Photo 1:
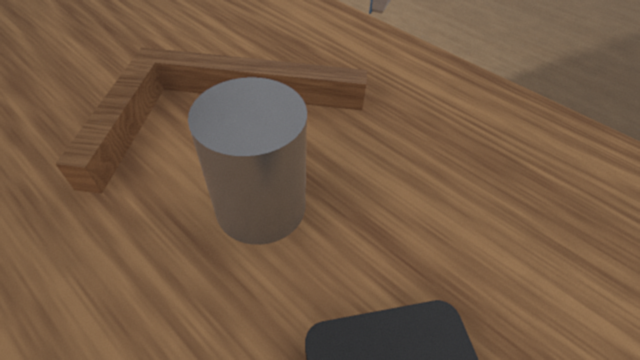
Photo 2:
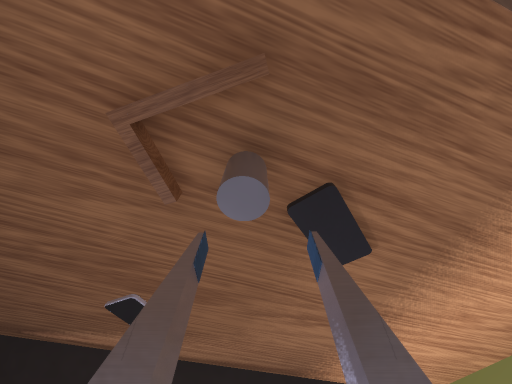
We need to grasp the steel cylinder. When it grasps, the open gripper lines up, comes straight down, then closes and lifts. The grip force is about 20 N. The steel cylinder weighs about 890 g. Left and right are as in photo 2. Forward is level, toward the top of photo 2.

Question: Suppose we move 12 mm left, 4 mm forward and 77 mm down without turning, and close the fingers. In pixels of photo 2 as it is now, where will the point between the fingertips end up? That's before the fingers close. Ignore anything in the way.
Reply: (244, 180)

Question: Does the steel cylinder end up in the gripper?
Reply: Yes
